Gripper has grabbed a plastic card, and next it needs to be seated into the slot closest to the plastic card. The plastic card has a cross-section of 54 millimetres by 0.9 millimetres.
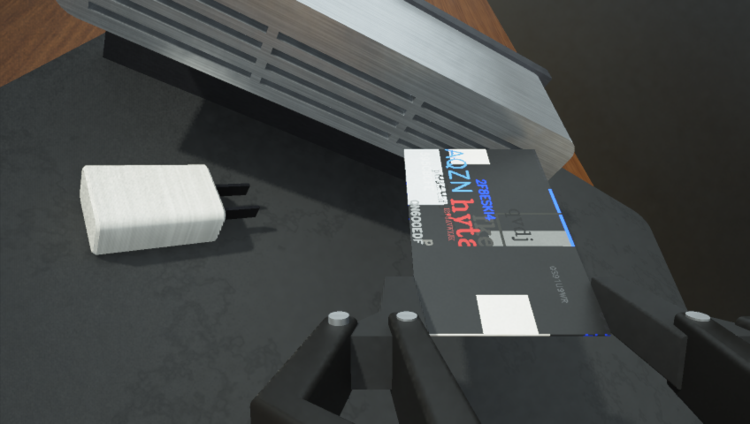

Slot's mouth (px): (470, 143)
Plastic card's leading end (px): (469, 150)
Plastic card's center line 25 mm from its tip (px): (479, 190)
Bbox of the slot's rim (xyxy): [411, 114, 523, 169]
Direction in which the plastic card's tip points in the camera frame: [0.00, -0.70, 0.71]
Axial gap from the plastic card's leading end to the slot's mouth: 0.5 cm
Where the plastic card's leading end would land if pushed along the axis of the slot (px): (467, 142)
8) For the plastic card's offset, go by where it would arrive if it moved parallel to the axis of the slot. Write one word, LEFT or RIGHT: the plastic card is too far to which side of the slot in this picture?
LEFT
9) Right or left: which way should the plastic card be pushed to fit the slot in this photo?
It should be pushed to the right.
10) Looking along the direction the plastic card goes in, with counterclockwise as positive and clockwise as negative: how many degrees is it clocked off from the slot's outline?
28°
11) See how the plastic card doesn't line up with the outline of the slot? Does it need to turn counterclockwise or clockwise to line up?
clockwise
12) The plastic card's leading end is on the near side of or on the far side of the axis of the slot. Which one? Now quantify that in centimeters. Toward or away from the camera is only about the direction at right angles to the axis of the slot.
Near side, 0.1 cm
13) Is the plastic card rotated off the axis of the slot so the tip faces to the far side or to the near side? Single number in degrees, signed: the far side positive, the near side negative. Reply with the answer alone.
0
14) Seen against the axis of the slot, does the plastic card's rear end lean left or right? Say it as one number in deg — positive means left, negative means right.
0
